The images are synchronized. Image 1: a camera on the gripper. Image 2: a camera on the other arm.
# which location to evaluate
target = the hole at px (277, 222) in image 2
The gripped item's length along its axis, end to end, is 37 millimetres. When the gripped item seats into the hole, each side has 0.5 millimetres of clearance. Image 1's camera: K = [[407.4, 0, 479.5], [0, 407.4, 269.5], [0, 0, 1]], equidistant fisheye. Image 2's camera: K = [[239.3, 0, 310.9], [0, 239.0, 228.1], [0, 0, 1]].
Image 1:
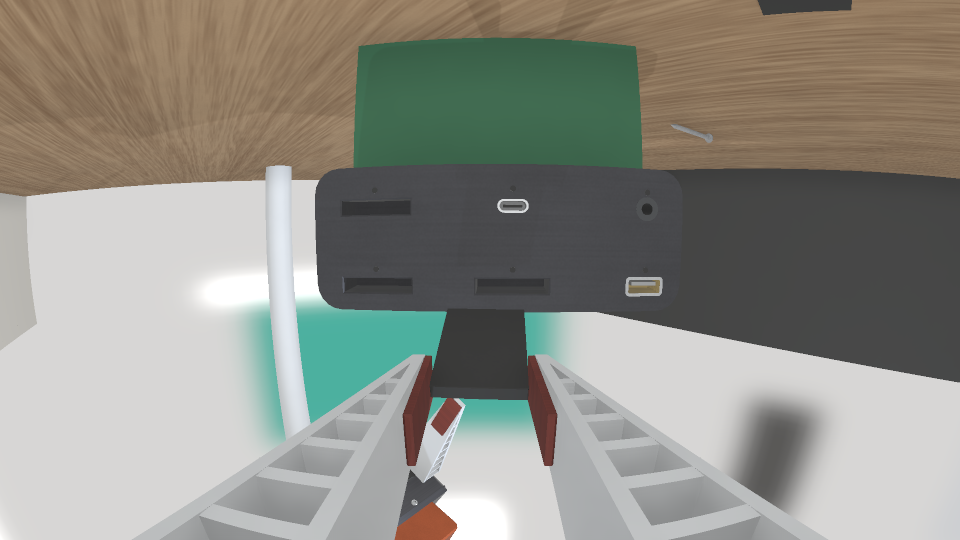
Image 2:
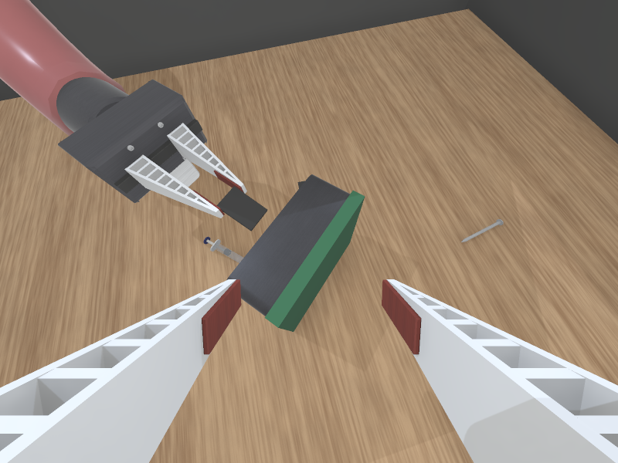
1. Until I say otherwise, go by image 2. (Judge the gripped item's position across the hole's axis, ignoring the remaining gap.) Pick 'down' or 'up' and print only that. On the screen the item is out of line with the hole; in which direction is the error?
down

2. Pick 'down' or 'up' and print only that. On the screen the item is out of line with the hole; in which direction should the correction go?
up

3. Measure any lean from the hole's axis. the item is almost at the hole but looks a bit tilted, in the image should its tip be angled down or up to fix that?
its tip should be angled up.

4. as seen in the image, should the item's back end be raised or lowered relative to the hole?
it should be lowered.

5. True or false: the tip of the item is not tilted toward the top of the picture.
True

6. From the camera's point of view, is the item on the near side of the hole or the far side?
The near side.

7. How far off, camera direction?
9 mm too close to the camera.

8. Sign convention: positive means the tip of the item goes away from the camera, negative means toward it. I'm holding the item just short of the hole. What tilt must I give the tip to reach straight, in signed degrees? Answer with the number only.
-18
